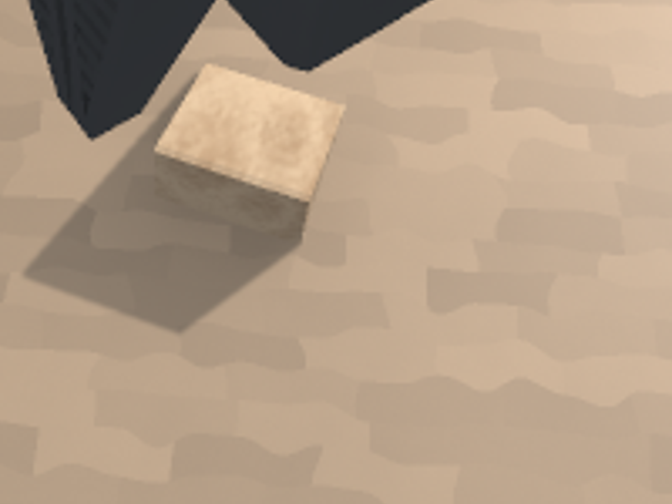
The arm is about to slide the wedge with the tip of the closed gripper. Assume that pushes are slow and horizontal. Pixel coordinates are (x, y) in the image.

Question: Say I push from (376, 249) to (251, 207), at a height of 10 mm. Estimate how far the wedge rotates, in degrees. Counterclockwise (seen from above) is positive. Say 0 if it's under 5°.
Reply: -36
